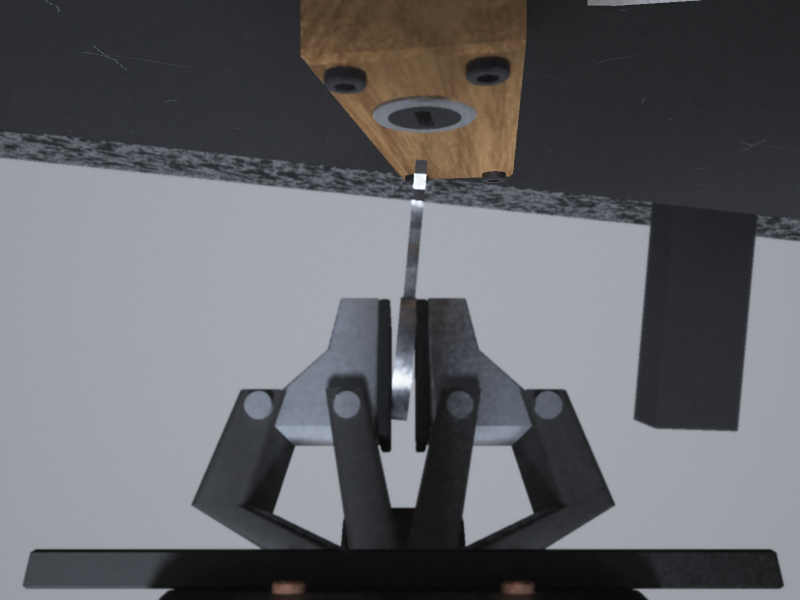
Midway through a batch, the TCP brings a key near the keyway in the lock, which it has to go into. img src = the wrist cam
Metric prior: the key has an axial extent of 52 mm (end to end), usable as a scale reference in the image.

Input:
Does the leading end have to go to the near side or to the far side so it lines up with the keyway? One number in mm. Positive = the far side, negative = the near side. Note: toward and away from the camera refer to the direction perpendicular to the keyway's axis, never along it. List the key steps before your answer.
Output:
Leading end at (421, 161), keyway at (424, 118)
Gap along the axis ≈ 7.1 mm
Pushed straight in, it lands at (421, 126)
Its miss has a component of 7.4 px to the far side
Scale that way ≈ 1.52 px/mm
Offset = 7.4 / 1.52 = 4.9 mm
Final answer: -4.9

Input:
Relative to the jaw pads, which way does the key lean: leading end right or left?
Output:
right

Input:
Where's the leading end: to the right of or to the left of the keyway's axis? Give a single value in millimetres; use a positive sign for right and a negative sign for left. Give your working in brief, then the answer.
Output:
Leading end at (421, 161), keyway at (424, 118)
Gap along the axis ≈ 7.1 mm
Pushed straight in, it lands at (421, 126)
Its miss has a component of 3.1 px left
Scale that way ≈ 5.07 px/mm
Offset = 3.1 / 5.07 = 0.6 mm
Final answer: -0.6
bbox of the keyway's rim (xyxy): [413, 110, 434, 125]
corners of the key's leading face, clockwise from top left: (415, 159), (427, 160), (427, 163), (415, 162)
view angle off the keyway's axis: 73°
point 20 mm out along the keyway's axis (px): (424, 222)
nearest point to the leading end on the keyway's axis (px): (424, 155)
